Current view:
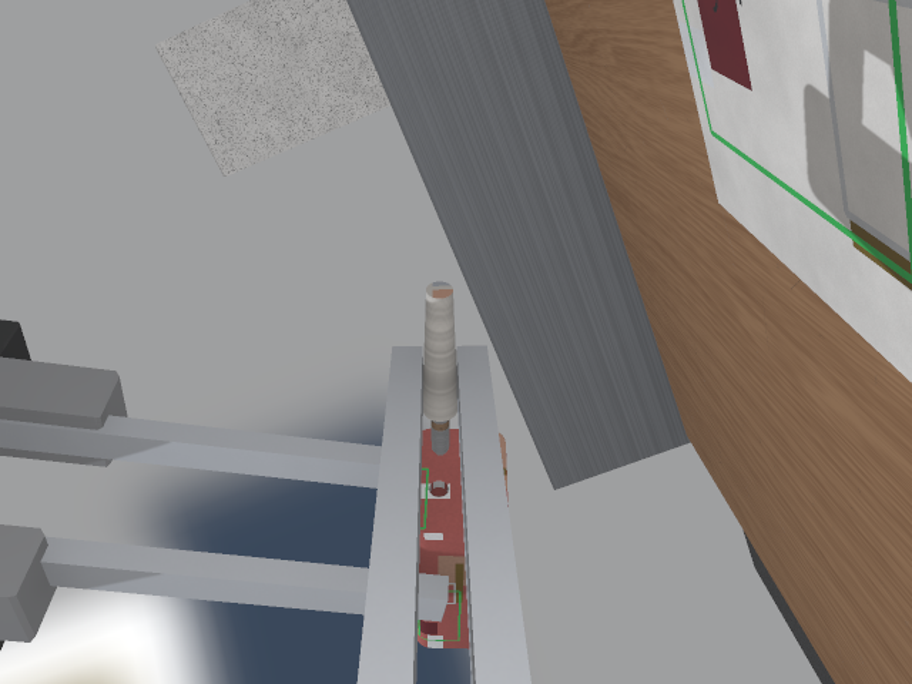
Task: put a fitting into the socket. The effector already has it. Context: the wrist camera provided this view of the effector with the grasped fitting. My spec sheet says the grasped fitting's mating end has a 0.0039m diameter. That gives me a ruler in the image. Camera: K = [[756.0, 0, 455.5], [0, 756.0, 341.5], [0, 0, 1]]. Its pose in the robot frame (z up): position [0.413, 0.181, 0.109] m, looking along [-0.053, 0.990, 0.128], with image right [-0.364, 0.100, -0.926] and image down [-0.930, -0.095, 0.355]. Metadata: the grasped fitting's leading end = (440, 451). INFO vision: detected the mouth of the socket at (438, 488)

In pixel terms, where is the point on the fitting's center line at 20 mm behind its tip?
(440, 390)
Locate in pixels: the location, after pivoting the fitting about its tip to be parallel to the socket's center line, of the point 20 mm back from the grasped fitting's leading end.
(440, 390)
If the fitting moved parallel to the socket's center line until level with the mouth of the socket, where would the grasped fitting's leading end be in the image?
(440, 478)
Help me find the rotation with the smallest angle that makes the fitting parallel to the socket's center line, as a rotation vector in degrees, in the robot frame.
[0, 0, 0]
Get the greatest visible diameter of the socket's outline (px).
19
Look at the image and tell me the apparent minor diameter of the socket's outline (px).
16
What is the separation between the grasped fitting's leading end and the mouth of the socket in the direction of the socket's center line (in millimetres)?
10
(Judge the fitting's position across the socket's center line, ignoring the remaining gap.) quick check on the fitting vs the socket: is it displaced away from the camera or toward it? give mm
away from the camera, 3 mm
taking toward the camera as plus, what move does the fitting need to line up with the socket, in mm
+3 mm
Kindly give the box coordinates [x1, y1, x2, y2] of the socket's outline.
[429, 480, 448, 496]
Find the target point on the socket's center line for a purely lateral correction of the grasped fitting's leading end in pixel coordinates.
(438, 461)
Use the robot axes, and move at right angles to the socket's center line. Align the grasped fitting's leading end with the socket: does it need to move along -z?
no
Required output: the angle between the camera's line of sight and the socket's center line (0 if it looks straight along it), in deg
36
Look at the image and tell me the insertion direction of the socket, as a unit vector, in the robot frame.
[-0.71, 0.61, 0.36]
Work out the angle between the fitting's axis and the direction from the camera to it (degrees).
39
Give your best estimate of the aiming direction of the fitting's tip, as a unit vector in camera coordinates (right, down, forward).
[-0.01, 0.73, 0.69]
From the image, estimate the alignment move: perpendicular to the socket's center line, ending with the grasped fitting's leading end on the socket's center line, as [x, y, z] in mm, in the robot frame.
[-1.5, -2.2, 0.7]
